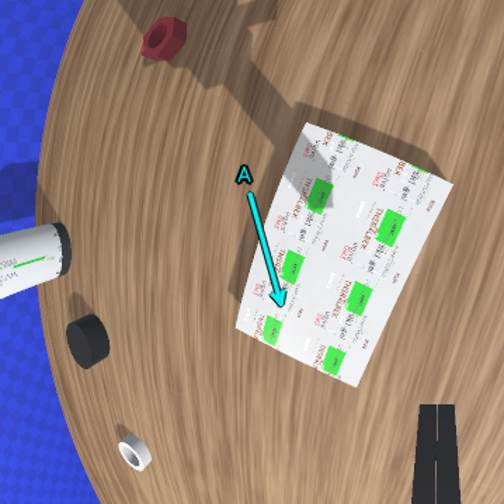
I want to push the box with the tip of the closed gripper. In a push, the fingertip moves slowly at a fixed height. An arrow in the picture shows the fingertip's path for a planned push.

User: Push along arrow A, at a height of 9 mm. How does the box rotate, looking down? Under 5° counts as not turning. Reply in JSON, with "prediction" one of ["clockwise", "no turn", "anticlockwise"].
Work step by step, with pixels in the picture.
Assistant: The push goes from (250, 194) to (280, 303).
In the picture, it goes mostly down.
The center of mass is at (333, 257).
The push's line passes left of the center of mass.
Pushing down, left of the center of mass, turns it counterclockwise.
Answer: {"prediction": "anticlockwise"}
